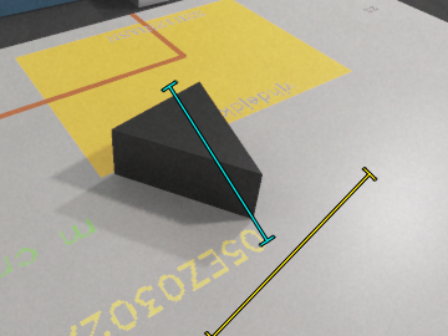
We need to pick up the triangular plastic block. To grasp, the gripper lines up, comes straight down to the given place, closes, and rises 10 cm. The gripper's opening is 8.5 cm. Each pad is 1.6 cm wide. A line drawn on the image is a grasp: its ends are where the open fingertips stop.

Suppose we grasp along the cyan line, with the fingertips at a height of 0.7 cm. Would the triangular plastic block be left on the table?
No.
